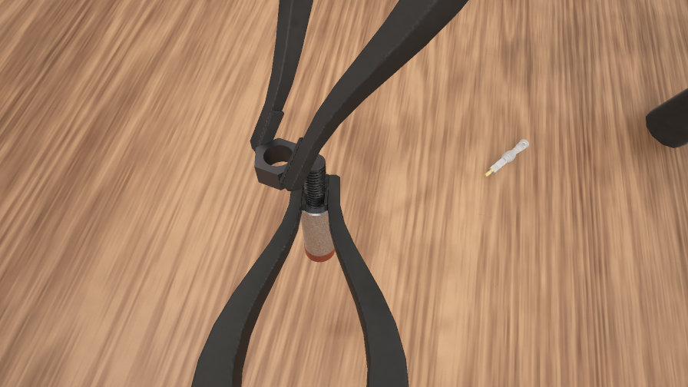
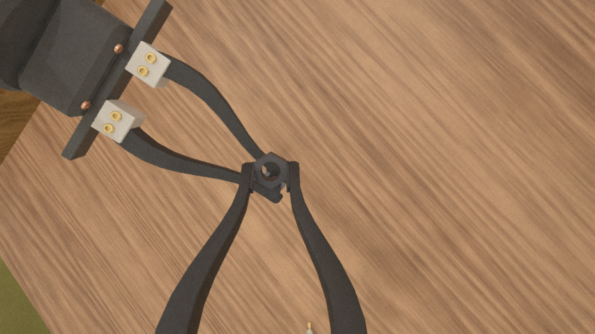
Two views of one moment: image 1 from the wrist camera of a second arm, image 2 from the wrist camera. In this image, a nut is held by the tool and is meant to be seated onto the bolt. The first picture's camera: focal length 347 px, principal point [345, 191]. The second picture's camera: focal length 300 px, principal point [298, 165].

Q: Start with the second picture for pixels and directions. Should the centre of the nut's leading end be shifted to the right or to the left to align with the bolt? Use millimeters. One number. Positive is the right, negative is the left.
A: 0

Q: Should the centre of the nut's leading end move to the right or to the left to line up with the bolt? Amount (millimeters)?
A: 0 mm

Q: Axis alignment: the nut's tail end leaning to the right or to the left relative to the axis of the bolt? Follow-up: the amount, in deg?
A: 0.0 deg

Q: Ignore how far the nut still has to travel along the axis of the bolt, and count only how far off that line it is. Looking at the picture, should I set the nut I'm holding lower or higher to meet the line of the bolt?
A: lower

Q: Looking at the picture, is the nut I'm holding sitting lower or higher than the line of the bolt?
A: higher

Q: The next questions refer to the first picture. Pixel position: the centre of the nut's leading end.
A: [281, 171]

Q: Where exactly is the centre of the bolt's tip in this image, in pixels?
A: [313, 161]

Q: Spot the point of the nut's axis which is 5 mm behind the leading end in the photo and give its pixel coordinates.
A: [279, 162]

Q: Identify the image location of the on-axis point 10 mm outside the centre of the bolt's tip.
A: [311, 142]

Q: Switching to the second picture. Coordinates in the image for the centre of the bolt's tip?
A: [271, 191]

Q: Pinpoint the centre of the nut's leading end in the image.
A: [271, 168]

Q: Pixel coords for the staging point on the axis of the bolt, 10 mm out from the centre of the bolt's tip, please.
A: [270, 196]

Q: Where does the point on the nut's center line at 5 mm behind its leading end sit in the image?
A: [271, 170]

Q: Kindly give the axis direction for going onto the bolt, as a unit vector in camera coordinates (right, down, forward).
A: [-0.03, -0.20, 0.98]

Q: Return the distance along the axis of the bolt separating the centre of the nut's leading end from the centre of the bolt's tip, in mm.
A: 2 mm

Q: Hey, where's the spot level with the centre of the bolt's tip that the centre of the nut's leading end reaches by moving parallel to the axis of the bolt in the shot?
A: [271, 167]

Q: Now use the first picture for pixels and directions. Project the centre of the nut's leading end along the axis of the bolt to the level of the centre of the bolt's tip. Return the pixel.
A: [282, 175]

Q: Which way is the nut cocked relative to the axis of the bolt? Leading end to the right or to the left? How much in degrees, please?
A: 0.0 deg

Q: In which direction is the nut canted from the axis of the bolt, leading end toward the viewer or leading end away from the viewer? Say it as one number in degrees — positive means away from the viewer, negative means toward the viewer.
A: 0.0
